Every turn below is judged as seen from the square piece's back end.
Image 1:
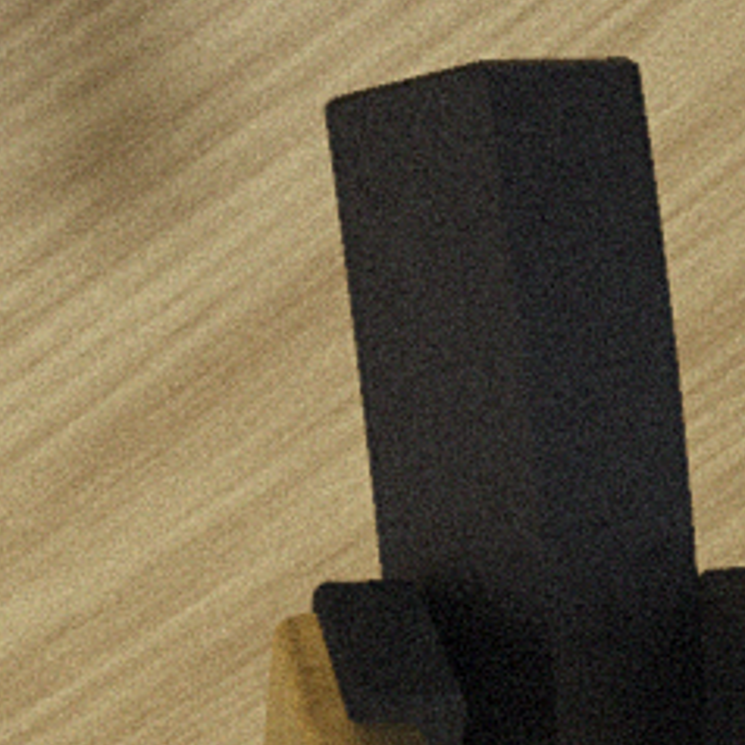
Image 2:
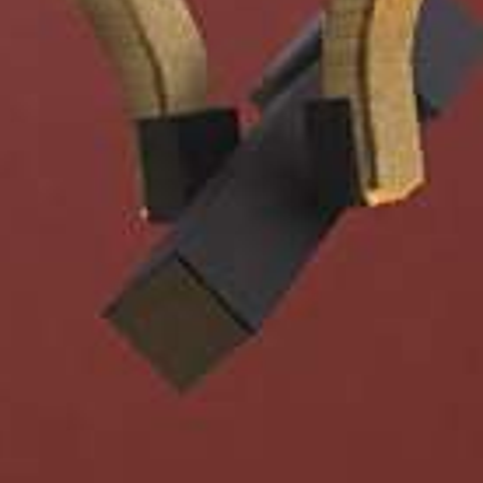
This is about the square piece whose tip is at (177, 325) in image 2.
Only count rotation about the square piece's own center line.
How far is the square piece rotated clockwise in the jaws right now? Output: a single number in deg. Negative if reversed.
30
